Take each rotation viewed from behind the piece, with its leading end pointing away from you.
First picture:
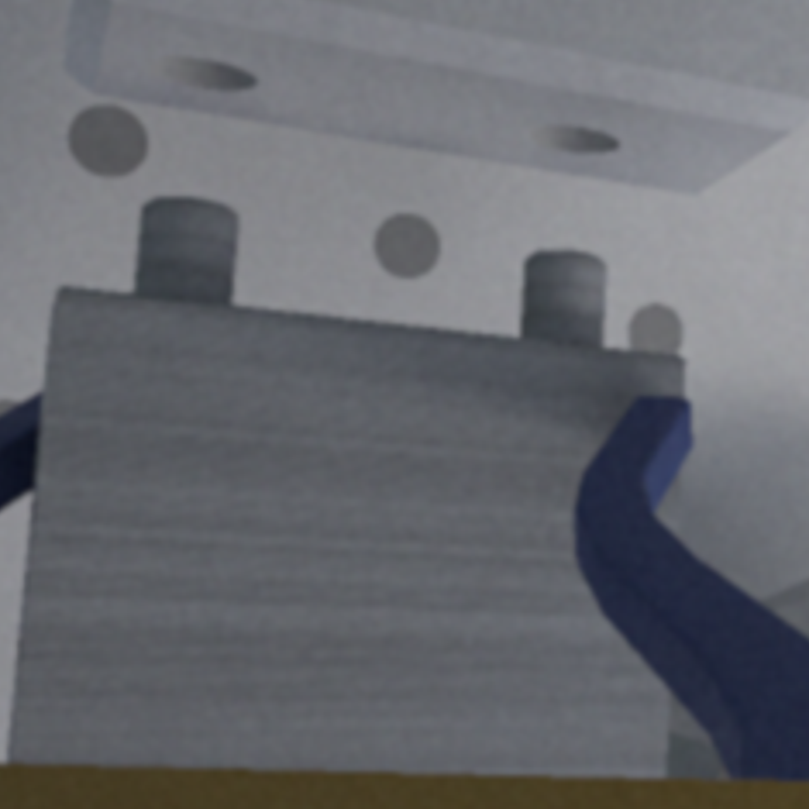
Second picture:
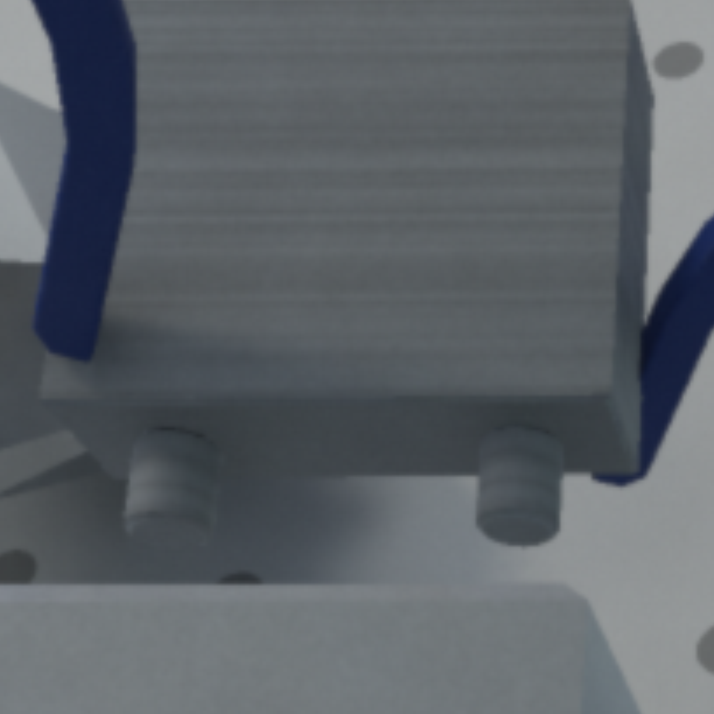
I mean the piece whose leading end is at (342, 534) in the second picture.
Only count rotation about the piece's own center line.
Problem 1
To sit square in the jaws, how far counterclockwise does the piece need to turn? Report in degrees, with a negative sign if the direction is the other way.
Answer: 30

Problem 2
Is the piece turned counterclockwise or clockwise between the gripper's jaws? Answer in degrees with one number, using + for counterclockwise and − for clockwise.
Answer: -30
